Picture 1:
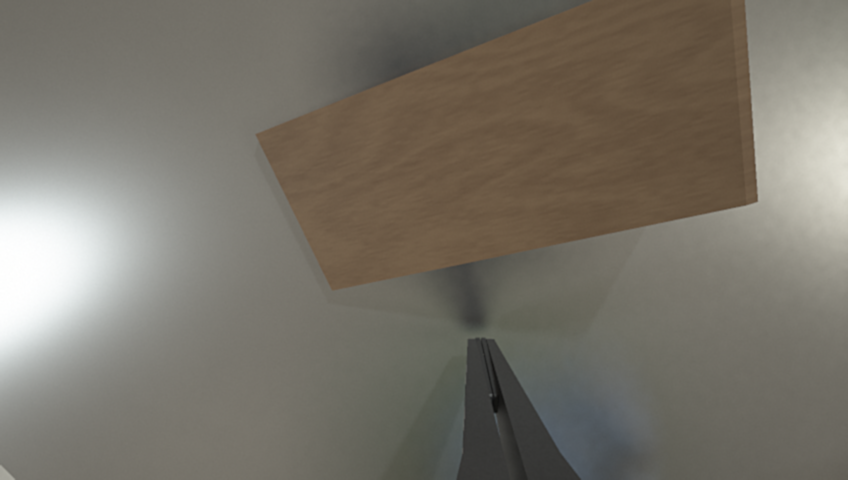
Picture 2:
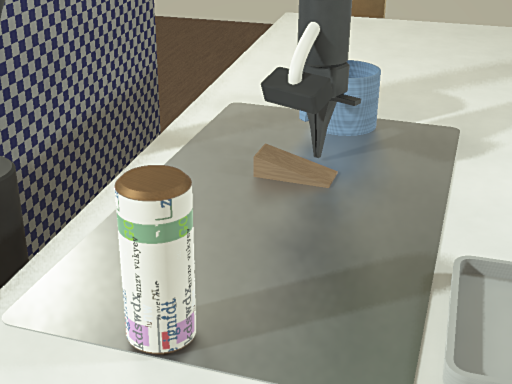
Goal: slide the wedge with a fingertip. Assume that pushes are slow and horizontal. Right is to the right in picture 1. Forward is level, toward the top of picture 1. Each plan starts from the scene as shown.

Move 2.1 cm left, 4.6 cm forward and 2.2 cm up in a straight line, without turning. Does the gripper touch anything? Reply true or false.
false

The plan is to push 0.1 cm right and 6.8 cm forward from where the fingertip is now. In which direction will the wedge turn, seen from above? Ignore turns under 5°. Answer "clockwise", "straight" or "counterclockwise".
clockwise

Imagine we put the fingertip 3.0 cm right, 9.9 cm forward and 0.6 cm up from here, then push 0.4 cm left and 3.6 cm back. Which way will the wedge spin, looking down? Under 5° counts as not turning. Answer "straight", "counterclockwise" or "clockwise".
clockwise
